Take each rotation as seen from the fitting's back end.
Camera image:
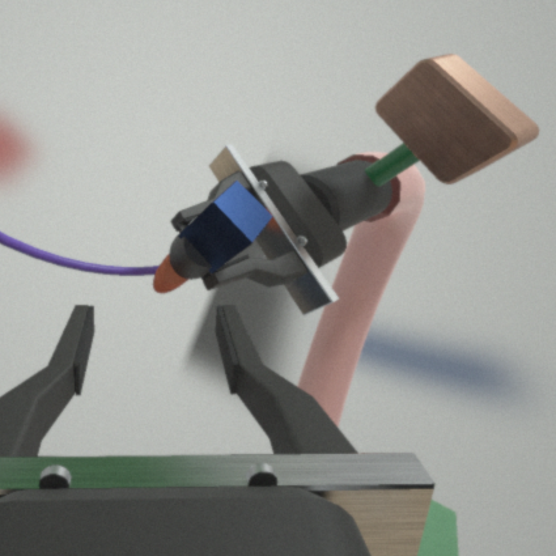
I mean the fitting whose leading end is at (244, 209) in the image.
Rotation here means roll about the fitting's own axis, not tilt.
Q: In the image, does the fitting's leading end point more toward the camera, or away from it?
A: Toward

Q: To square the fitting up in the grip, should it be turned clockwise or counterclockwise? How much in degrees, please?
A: 19° counterclockwise
